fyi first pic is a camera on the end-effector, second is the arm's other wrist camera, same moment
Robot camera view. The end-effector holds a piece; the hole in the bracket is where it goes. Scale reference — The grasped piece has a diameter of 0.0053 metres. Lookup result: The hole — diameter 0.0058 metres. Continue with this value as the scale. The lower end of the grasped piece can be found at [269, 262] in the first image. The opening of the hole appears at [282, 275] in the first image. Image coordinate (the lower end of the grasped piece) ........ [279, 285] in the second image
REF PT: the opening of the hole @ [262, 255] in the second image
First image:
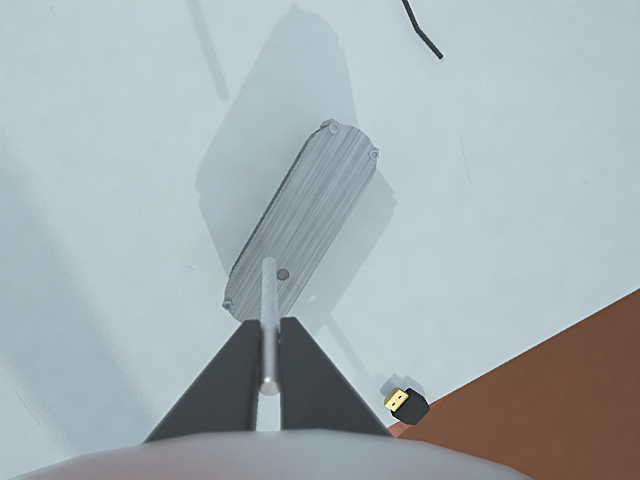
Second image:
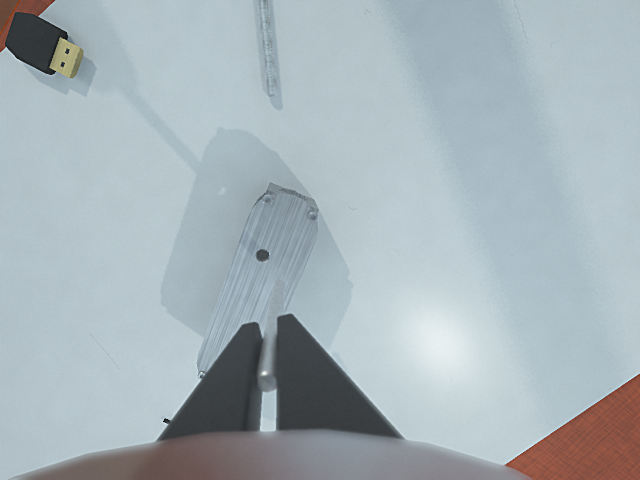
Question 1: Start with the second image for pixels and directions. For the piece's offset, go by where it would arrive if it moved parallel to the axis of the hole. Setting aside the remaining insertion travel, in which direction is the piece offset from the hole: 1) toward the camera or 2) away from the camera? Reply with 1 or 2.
2
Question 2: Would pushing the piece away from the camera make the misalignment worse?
Yes
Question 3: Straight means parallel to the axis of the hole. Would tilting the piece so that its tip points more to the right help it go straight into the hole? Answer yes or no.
no
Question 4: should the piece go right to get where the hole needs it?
no
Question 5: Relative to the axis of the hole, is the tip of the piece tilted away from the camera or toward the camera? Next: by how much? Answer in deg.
4.2° away
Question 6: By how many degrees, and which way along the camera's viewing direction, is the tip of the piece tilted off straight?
4.2° away from the camera
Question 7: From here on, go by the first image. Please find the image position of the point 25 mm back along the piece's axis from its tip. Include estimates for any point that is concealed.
[269, 290]
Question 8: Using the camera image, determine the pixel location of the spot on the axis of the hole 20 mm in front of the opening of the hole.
[284, 292]
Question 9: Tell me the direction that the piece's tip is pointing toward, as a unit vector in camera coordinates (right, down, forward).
[-0.13, -0.34, 0.93]
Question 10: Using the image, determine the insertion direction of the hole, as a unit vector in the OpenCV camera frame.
[-0.13, -0.26, 0.96]
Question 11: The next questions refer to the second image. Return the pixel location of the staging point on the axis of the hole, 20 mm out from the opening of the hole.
[259, 270]
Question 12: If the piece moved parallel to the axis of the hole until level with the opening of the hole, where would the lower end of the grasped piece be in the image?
[279, 275]
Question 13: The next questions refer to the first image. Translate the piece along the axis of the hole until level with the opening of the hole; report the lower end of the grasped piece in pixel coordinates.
[269, 253]
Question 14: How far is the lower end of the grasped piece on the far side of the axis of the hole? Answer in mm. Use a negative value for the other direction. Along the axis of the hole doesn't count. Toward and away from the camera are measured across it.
-10.7
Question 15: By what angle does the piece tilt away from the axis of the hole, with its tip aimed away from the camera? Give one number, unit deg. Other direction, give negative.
-4.5
